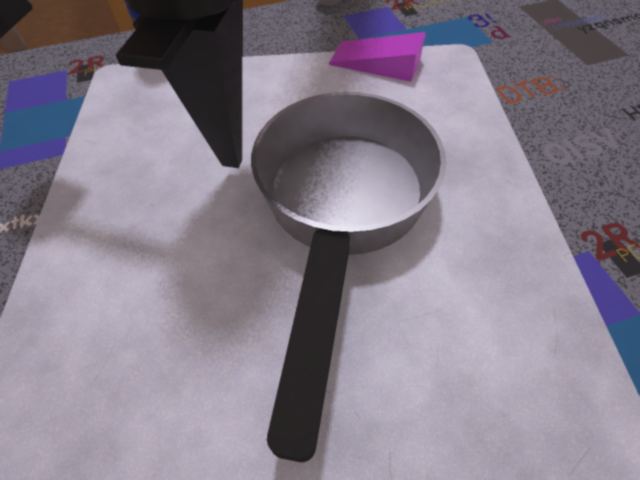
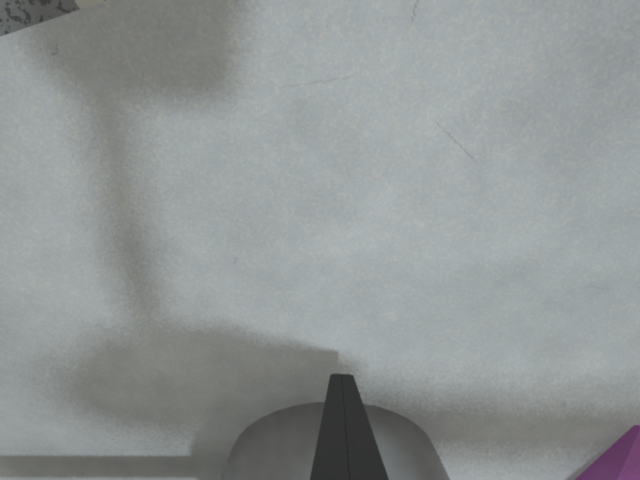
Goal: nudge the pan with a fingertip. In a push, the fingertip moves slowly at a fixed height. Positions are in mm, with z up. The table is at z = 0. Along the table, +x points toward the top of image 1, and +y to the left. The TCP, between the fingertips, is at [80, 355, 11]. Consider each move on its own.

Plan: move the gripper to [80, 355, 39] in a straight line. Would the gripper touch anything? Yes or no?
No

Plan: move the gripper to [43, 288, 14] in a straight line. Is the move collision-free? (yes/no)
no

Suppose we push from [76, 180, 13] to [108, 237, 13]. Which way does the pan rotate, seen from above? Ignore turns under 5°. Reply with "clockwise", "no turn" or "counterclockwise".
counterclockwise

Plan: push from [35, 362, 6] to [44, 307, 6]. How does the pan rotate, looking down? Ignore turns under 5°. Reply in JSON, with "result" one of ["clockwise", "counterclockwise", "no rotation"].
{"result": "no rotation"}

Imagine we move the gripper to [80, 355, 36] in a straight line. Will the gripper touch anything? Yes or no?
No
